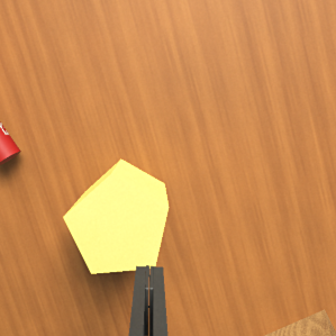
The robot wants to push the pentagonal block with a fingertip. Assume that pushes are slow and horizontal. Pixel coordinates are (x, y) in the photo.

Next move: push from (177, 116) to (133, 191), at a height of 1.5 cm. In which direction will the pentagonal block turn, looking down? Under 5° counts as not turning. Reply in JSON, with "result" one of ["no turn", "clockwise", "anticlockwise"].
{"result": "no turn"}
